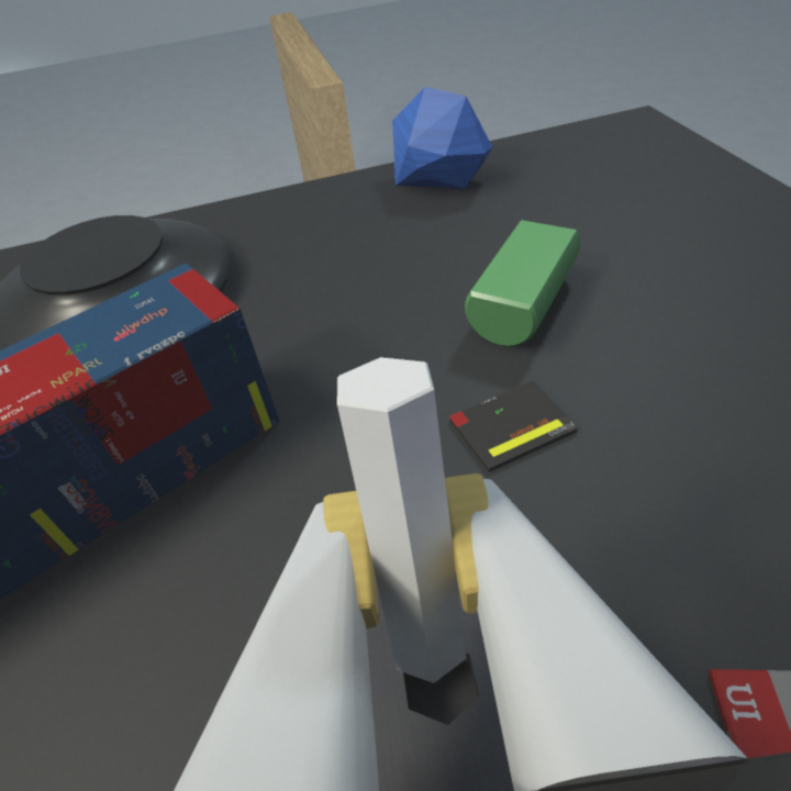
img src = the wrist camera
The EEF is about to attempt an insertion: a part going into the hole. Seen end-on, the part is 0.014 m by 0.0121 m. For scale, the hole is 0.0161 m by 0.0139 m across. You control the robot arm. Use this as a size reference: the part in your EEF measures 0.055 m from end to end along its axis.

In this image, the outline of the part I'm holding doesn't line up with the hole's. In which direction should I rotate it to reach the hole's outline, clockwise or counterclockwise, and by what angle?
Counterclockwise, 2°.

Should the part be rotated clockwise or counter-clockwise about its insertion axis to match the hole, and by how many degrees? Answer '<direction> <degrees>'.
counter-clockwise 2

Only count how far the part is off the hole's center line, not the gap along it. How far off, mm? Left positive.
1.3 mm

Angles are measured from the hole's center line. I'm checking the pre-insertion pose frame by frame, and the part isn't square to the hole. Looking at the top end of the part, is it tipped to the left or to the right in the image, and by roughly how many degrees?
To the left, about 2°

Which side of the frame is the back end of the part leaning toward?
Left

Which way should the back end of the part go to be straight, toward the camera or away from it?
Toward the camera, by 15°.

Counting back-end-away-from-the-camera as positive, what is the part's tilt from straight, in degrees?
15 degrees
